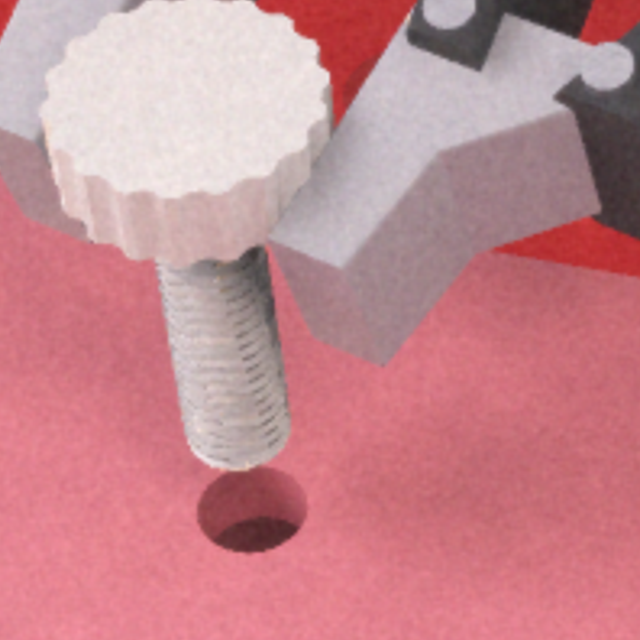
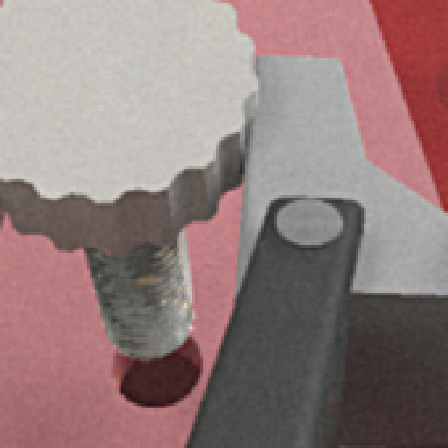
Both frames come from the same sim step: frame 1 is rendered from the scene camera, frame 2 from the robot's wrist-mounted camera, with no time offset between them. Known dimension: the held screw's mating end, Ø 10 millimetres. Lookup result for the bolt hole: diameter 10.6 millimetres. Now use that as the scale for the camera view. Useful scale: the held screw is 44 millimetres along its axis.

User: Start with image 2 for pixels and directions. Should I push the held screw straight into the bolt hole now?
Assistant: Yes. It's lined up and straight, so guide it straight in.
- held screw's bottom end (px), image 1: (239, 432)
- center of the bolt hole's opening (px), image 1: (252, 509)
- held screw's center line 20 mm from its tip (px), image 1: (216, 286)
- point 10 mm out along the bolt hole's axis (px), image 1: (242, 442)
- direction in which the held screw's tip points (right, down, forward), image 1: [0.01, 0.63, 0.78]
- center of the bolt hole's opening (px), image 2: (157, 365)
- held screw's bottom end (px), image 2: (149, 319)
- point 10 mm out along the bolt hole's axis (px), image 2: (150, 328)
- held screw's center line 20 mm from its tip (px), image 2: (132, 225)
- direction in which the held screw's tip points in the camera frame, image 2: [-0.04, 0.59, 0.80]
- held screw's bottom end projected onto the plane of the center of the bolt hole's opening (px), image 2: (157, 363)
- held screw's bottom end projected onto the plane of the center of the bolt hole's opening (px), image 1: (251, 511)
